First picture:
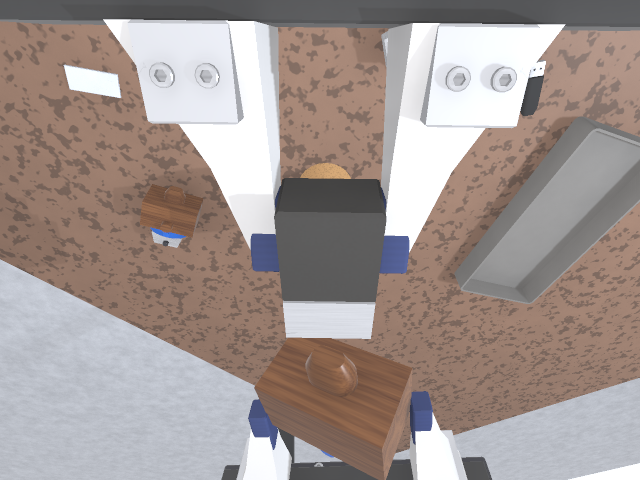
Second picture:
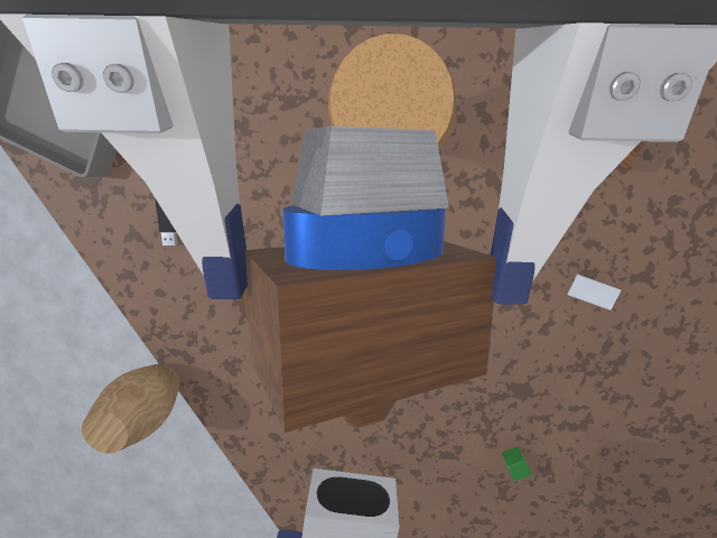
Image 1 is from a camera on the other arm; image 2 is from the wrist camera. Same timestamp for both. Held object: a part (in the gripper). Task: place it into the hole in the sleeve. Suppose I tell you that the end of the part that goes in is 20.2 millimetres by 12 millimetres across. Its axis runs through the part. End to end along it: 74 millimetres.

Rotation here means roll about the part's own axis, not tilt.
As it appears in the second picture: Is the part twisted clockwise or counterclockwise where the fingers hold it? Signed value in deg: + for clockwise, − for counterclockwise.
-26.9

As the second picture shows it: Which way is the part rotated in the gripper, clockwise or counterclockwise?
counterclockwise

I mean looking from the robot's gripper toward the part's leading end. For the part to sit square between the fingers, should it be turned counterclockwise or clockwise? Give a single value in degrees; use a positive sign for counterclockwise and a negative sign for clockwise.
-26.9
